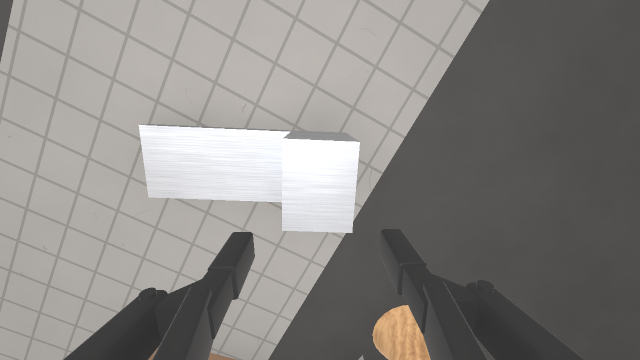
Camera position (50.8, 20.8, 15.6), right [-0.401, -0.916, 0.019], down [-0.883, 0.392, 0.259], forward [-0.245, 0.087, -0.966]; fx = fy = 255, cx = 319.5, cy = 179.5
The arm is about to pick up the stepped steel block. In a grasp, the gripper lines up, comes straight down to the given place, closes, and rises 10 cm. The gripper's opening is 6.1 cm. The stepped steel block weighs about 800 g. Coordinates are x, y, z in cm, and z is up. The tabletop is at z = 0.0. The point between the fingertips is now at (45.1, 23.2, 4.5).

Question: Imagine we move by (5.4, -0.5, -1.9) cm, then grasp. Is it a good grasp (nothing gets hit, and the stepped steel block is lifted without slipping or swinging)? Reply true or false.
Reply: false

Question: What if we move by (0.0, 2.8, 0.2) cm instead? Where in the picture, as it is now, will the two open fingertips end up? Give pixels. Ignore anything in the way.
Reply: (202, 268) and (327, 265)

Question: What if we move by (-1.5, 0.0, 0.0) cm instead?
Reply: (268, 270) and (390, 267)

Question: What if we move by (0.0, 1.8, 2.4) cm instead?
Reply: (198, 293) and (351, 289)
